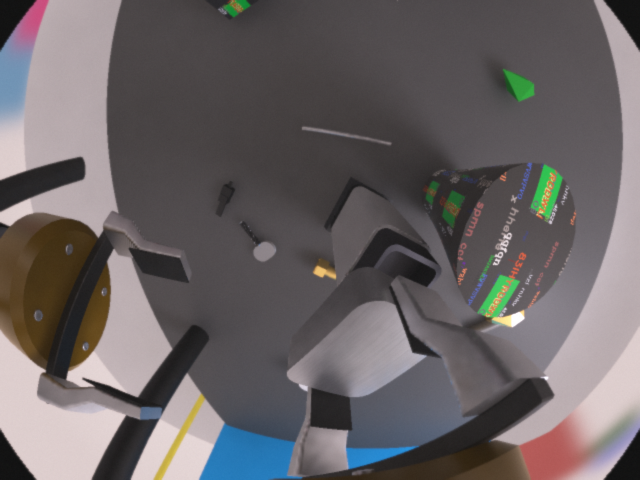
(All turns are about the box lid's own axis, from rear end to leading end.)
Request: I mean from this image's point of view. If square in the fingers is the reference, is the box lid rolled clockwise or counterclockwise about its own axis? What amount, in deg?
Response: Clockwise, 7°
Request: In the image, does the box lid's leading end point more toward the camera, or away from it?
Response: Away
